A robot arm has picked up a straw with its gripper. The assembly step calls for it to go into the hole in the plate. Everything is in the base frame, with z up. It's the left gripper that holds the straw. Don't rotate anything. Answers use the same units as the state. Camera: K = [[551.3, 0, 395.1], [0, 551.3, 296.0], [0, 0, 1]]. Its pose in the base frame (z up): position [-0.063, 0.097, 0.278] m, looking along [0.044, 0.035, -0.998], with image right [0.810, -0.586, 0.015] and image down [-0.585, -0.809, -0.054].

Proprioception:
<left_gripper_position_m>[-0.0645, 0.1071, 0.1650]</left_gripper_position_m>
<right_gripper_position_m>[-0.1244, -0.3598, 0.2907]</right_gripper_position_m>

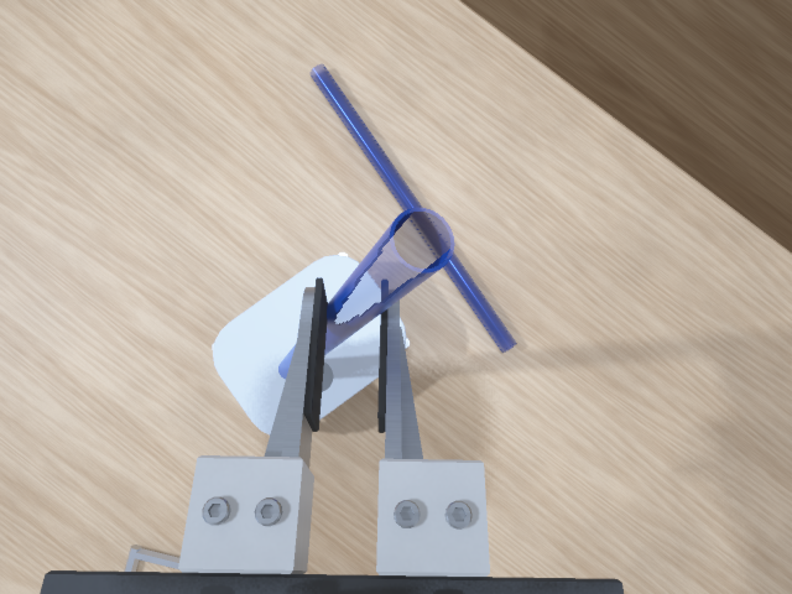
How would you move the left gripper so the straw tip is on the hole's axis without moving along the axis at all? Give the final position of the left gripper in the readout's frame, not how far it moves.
[-0.0588, 0.0977, 0.1650]
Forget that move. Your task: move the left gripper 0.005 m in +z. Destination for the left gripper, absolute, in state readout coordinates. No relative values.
[-0.0645, 0.1071, 0.1700]
